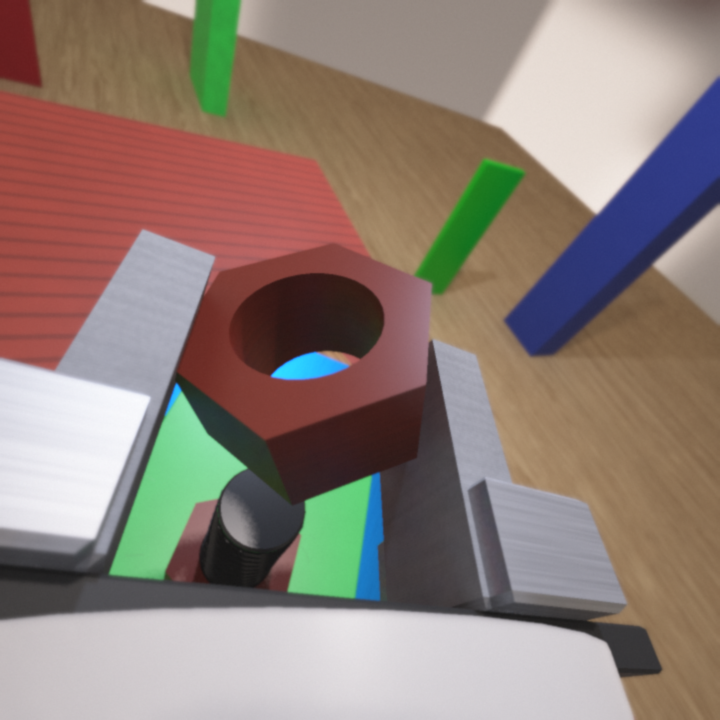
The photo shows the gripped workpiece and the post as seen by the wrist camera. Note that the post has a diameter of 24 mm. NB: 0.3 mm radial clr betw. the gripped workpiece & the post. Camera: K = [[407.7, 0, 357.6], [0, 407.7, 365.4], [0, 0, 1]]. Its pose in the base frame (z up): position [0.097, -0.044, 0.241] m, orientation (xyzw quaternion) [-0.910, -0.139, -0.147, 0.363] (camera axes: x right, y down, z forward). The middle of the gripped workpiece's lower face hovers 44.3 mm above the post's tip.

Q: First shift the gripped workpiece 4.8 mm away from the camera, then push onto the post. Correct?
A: No. That move goes the wrong way. Tilt the gripped workpiece's back end 22.9° right and 8.7° away from the camera, pivoting on its leading end. Move the gripped workpiece 4.8 mm toward the camera. Then push it straight on.

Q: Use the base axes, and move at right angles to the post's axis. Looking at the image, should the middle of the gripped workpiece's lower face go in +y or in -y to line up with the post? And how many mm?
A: -y, 4.8 mm

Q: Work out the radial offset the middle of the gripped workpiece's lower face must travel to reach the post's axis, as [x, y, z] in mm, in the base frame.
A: [-0.6, -4.8, 0.0]

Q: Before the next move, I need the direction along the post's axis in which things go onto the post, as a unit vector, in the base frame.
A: [0.00, 0.00, -1.00]

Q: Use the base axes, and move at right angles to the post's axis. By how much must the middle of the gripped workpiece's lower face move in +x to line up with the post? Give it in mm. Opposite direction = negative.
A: -0.6

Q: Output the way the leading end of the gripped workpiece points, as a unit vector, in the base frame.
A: [0.41, 0.07, -0.91]
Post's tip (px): (264, 505)
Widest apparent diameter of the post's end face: 83 px
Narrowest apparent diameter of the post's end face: 81 px
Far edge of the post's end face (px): (282, 472)
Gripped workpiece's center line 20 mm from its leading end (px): (307, 321)
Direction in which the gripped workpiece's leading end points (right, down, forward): [0.05, 0.66, 0.75]
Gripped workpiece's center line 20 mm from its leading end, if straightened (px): (359, 327)
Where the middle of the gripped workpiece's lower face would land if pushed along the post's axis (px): (271, 489)
